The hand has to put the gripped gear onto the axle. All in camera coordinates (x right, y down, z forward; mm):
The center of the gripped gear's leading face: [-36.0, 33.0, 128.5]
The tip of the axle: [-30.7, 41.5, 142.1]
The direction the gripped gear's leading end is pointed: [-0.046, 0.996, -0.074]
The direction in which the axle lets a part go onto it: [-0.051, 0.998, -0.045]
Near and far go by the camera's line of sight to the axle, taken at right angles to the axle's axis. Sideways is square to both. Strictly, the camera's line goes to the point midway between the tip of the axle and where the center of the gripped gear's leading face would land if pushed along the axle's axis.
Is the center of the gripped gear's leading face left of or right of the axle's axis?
Left

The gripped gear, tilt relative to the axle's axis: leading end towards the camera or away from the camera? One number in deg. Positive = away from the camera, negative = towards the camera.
-2

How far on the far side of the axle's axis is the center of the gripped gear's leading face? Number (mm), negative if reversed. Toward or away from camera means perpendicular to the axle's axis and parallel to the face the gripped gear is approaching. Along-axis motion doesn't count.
-12.4

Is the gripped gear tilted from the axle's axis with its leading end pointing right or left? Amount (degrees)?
0°
